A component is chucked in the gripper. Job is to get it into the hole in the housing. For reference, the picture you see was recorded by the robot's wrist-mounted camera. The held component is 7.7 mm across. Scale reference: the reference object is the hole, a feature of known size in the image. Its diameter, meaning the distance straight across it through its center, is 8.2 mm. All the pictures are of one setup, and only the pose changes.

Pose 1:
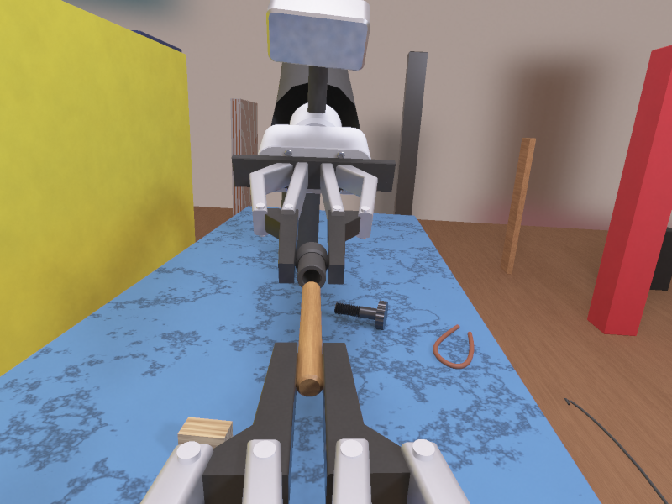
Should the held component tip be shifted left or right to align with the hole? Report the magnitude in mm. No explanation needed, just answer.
0.0 mm
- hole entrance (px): (311, 278)
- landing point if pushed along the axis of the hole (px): (311, 278)
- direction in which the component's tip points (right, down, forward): [-0.05, -0.34, 0.94]

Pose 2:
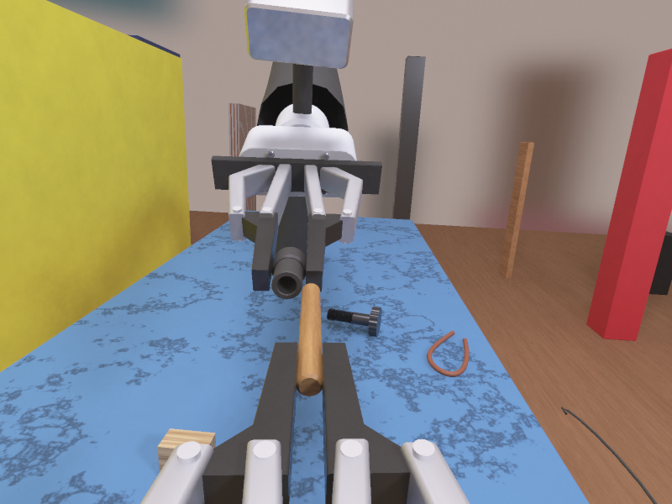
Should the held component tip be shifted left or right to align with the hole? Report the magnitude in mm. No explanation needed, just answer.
10.3 mm left
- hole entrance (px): (286, 285)
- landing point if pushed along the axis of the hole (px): (311, 290)
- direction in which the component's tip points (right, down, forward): [-0.06, -0.33, 0.94]

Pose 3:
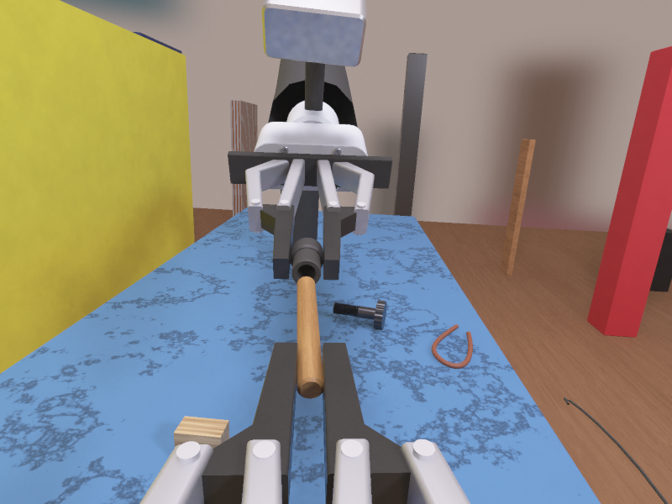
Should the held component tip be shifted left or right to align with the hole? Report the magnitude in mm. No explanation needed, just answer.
0.1 mm left
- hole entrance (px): (306, 273)
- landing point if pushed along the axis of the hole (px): (306, 274)
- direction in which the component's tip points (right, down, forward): [-0.09, -0.39, 0.92]
